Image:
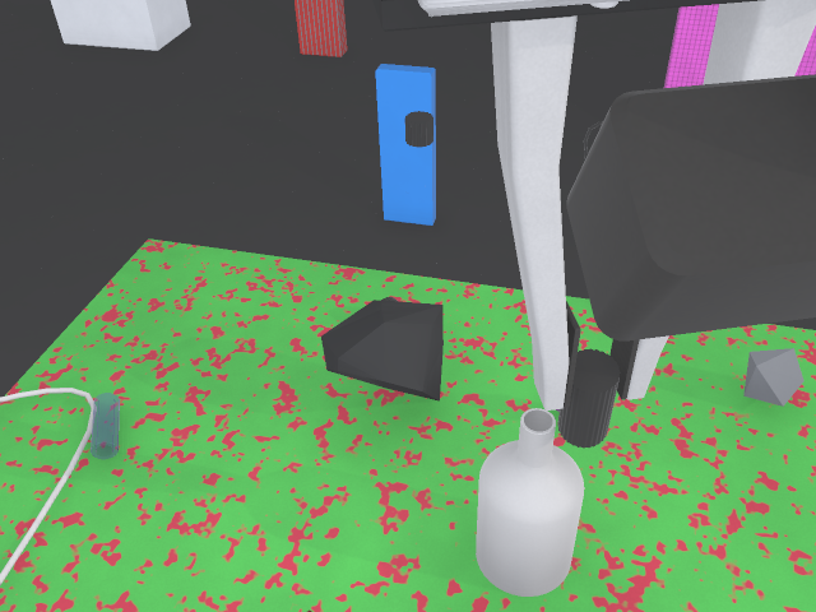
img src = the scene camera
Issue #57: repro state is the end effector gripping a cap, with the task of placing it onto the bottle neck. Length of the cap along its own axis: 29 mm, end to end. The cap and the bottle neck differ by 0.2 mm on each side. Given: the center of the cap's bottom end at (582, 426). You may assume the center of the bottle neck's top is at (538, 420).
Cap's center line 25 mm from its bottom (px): (590, 379)

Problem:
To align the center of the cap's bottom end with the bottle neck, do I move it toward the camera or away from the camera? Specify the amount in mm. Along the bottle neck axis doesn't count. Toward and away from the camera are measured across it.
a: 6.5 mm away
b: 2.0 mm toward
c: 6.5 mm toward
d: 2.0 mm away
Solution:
d
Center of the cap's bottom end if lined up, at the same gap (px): (539, 414)
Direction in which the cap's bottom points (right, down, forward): [0.08, 0.65, 0.76]
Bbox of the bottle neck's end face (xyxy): [520, 407, 555, 434]

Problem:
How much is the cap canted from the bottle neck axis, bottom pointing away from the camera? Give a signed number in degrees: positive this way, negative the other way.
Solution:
11
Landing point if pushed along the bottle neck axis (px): (581, 432)

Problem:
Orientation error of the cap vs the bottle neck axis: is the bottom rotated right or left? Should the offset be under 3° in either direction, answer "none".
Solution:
none
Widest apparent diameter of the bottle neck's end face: 36 px
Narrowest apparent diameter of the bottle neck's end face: 26 px
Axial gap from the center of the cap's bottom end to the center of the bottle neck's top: 2.9 mm
